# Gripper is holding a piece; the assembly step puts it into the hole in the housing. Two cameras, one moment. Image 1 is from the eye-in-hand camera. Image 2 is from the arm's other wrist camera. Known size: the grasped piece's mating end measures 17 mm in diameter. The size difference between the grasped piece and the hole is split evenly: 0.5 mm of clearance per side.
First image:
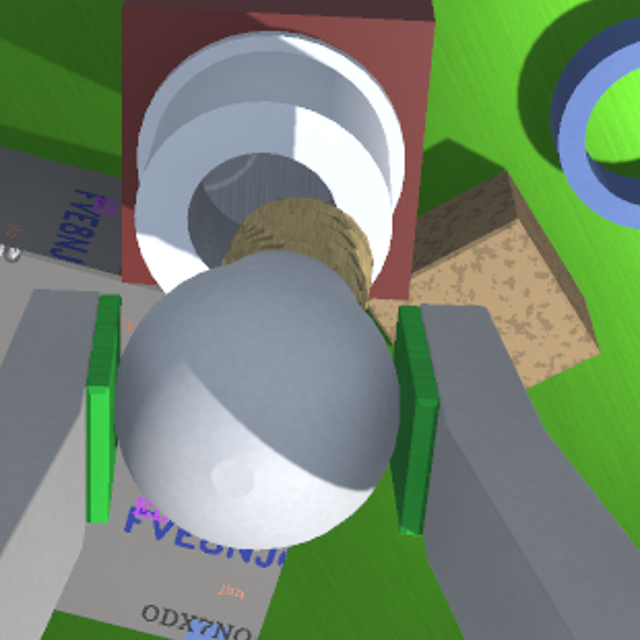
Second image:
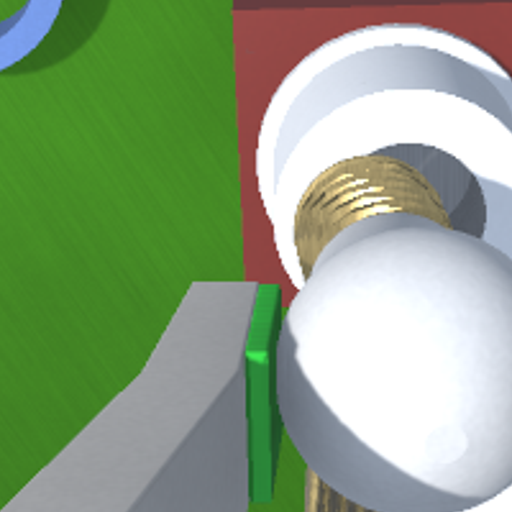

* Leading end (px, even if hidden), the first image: (301, 261)
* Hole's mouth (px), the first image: (262, 223)
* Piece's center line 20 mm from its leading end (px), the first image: (277, 336)
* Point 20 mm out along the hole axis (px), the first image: (253, 301)
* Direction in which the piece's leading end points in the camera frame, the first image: [0.18, -0.40, 0.90]
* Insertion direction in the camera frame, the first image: [0.08, -0.45, 0.89]
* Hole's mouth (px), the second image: (407, 217)
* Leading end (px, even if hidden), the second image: (367, 221)
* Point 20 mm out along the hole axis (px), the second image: (420, 287)
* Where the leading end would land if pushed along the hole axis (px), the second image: (364, 203)
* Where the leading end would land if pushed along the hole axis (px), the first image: (302, 240)

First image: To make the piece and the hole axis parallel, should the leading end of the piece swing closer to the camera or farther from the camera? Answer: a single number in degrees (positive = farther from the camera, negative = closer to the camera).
-2

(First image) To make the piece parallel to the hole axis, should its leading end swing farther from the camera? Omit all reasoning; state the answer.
No

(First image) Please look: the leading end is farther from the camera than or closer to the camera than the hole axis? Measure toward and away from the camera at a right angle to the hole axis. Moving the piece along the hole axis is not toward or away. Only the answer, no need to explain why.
Farther

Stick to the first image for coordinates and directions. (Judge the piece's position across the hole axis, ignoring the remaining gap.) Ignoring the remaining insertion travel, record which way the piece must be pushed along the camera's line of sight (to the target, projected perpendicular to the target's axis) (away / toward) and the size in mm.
Toward, 1.7 mm
